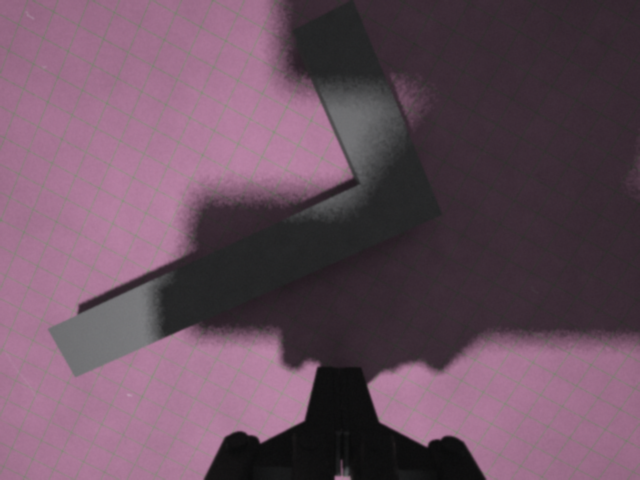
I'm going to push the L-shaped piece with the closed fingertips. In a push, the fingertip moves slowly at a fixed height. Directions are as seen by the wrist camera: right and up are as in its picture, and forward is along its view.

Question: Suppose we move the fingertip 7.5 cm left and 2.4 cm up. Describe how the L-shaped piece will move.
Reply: It slides, and turns clockwise by about 15° (seen from above).
